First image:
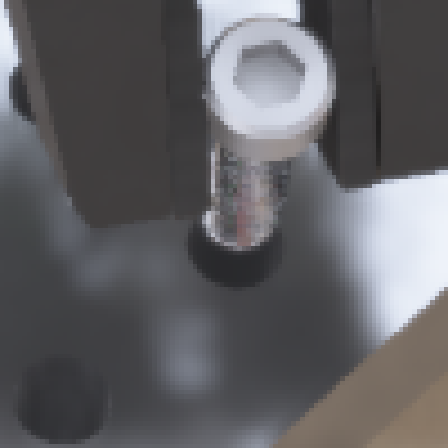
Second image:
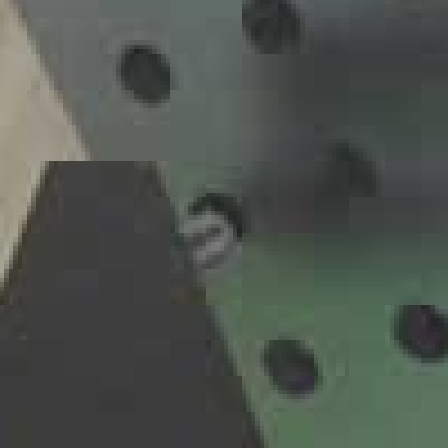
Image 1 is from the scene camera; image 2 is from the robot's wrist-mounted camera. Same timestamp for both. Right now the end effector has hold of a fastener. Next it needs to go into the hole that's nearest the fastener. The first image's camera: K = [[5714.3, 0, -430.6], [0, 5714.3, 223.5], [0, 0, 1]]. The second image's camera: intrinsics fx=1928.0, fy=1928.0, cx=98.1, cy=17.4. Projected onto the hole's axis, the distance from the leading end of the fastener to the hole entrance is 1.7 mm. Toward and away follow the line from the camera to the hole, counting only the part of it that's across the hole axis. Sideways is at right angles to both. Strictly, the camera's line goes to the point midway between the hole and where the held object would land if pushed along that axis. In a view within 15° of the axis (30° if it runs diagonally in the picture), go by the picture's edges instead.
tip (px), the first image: [238, 212]
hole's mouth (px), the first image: [235, 245]
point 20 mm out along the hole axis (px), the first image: [274, 44]
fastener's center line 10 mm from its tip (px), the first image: [254, 141]
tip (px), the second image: [216, 236]
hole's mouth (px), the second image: [218, 221]
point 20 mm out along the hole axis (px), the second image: [67, 339]
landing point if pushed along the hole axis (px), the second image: [227, 227]
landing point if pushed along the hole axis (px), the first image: [235, 229]
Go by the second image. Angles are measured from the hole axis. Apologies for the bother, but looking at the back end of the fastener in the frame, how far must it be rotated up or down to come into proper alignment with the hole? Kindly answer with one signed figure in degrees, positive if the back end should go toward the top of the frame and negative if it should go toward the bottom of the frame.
-8°
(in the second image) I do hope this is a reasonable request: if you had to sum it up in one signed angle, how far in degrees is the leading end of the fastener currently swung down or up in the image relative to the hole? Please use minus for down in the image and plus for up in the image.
-8°
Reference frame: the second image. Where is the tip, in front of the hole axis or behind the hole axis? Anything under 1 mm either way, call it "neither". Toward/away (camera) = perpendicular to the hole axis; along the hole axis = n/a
neither
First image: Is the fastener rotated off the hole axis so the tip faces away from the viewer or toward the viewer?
away
